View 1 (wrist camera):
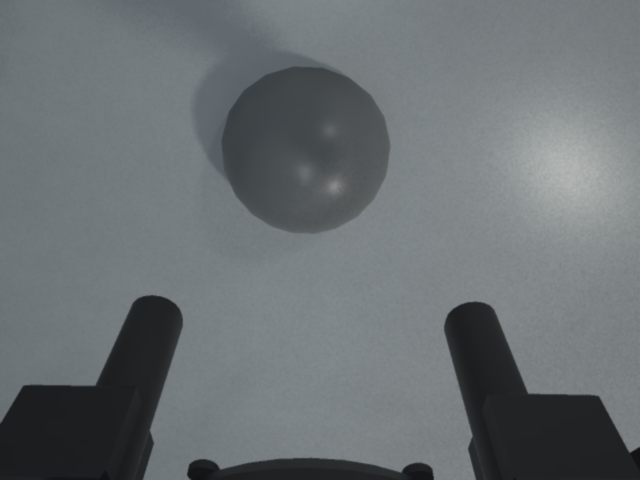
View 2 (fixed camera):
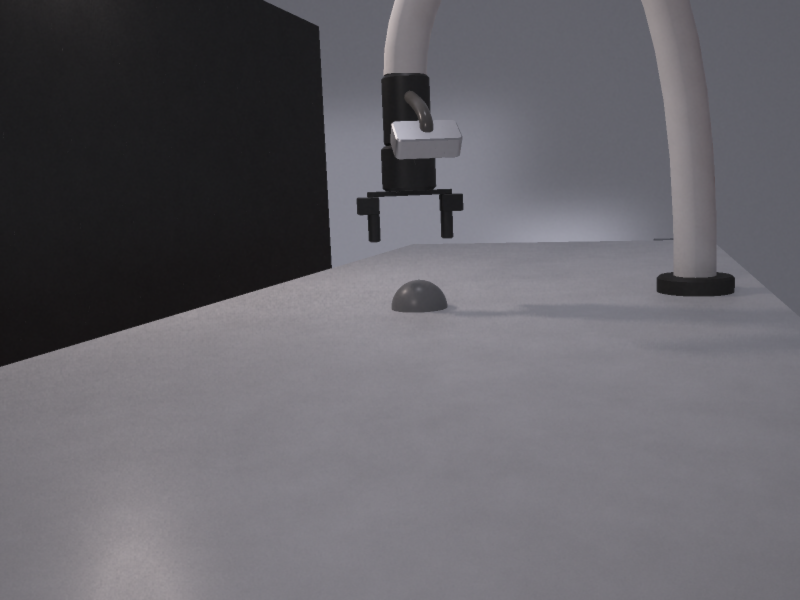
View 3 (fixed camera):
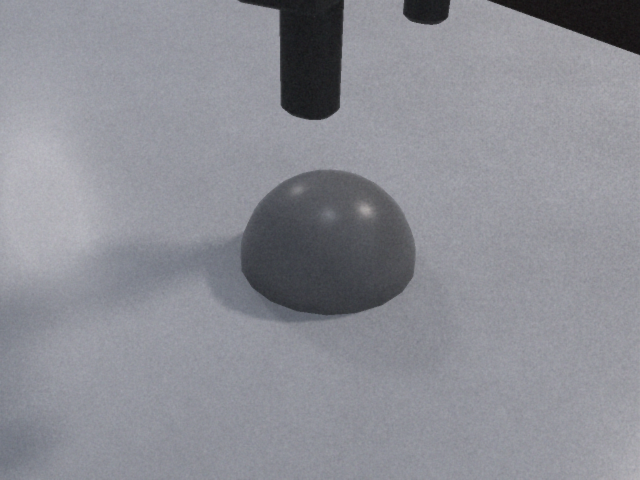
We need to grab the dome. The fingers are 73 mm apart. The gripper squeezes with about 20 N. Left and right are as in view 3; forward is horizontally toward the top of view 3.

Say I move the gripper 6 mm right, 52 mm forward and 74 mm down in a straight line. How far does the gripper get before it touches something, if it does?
About 58 mm
